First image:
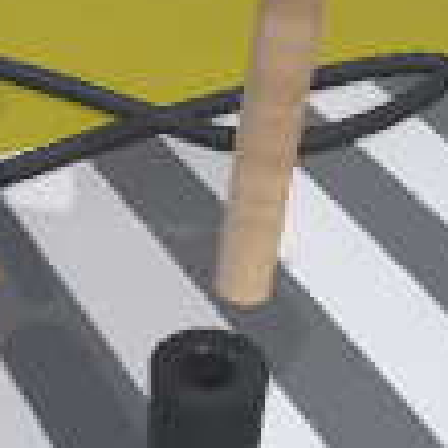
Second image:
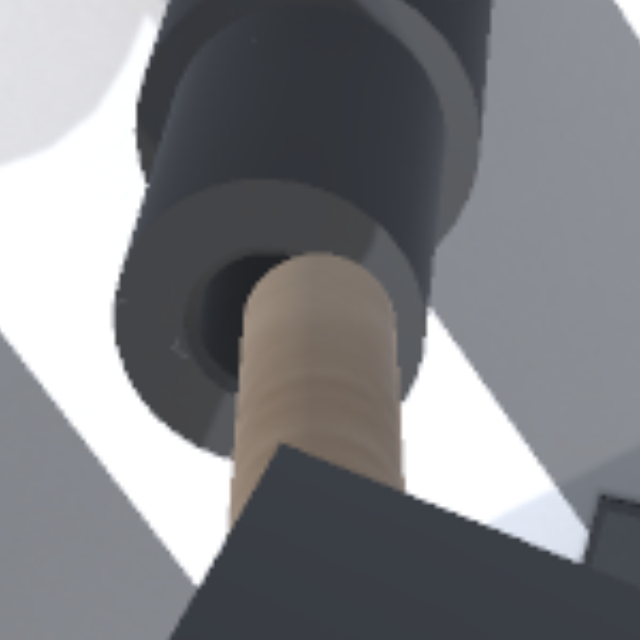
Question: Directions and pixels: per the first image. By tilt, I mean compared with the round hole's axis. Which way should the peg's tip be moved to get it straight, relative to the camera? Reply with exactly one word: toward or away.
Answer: away

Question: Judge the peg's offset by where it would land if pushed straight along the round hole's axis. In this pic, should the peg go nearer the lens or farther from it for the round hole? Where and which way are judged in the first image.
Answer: Nearer

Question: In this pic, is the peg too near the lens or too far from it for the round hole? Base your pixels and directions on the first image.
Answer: Too far

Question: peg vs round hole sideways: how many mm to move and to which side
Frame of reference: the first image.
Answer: 3.4 mm, left

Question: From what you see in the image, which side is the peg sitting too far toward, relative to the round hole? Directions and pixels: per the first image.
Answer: The right

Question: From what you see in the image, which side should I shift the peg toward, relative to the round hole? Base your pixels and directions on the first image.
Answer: The left

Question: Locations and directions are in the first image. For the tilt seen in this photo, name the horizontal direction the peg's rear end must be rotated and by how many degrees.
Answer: Left, 4°

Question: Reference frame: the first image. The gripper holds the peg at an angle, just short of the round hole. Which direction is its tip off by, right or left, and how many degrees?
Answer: Left, 4 degrees

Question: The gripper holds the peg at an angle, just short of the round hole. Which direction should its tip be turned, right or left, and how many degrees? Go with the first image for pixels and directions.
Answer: Right, 4 degrees
